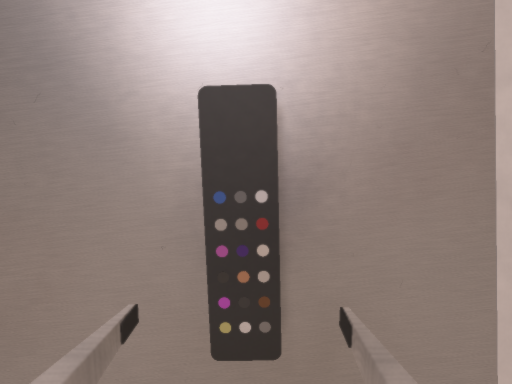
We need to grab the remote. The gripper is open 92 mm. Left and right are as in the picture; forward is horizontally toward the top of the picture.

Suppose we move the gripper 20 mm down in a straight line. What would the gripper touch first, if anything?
Nothing
